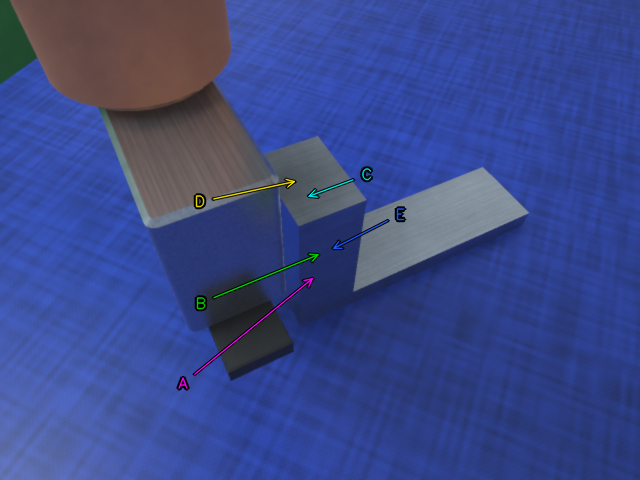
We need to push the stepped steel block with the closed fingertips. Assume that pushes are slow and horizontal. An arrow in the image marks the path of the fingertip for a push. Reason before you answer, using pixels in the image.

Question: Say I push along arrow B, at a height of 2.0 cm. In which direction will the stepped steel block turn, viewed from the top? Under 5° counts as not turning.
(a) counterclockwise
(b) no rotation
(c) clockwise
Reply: Center of mass: (354, 234)
Path: (213, 297) to (317, 254)
The line of the push goes through the center of mass.
That leaves almost no lever to turn it.
Answer: b
